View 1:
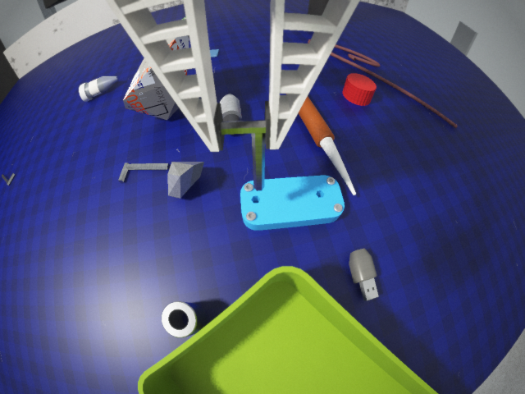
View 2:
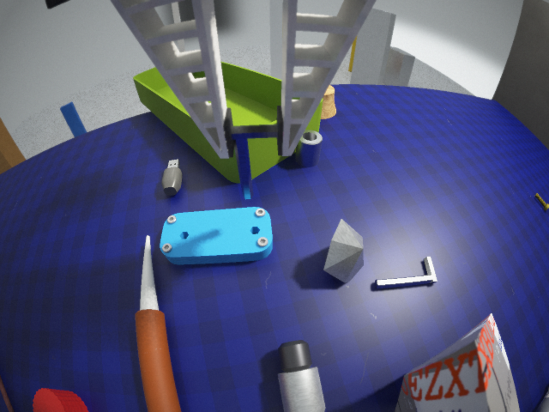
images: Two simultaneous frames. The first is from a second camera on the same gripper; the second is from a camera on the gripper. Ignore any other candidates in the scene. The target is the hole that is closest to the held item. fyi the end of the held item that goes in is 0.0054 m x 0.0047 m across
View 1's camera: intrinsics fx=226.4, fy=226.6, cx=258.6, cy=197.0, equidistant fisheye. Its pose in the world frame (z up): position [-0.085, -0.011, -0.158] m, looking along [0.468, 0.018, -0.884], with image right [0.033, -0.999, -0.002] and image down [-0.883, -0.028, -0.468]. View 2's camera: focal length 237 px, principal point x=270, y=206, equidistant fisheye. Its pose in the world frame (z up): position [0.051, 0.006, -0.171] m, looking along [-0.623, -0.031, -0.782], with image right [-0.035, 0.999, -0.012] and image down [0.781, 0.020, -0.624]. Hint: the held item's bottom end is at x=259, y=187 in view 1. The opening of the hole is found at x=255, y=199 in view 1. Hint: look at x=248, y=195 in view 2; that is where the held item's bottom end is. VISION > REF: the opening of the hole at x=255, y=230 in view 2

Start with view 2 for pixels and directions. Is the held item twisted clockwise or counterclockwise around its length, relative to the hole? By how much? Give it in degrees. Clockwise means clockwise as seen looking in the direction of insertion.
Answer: Unclear from this view: somewhere between 18 degrees clockwise and 11 degrees counterclockwise. I'd look again from closer, or from another side.
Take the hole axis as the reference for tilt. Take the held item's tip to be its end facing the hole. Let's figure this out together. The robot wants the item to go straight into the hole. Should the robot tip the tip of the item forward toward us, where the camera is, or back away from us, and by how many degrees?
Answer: Forward toward us, 5 degrees.
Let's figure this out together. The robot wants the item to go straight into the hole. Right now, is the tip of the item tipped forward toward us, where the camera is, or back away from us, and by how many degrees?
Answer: Back away from us, 5 degrees.
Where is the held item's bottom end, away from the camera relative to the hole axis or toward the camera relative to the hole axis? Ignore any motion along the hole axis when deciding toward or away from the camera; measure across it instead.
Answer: Away
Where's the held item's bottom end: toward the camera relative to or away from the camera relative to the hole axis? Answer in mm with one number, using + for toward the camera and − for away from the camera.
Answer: -5.5
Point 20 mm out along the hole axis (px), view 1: x=255, y=182
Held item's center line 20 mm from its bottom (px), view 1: x=258, y=161
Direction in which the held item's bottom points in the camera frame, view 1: [0.01, 0.55, 0.84]
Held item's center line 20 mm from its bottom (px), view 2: x=244, y=168
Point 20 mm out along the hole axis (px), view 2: x=252, y=208
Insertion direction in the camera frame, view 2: [0.01, 0.62, 0.78]
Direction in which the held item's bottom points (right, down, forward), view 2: [0.01, 0.55, 0.84]
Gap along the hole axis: 23.4 mm
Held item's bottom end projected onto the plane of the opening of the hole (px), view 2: x=251, y=222
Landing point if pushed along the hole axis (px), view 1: x=259, y=207
